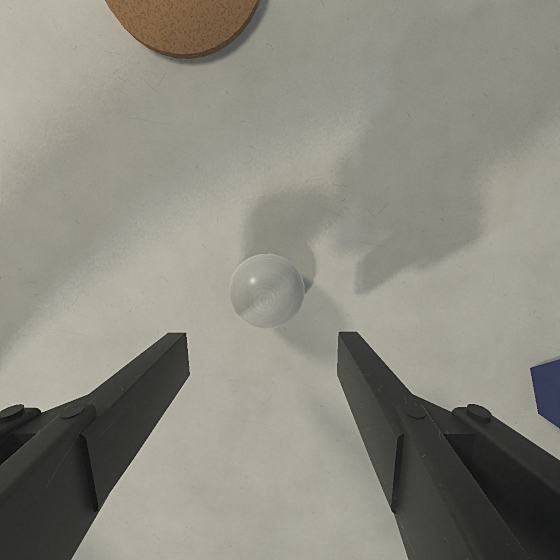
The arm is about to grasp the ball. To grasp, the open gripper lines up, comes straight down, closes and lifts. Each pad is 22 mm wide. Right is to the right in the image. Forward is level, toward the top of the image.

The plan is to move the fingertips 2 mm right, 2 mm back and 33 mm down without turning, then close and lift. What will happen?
It slips out of the fingers as they lift.

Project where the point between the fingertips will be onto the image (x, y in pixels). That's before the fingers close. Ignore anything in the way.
(269, 330)
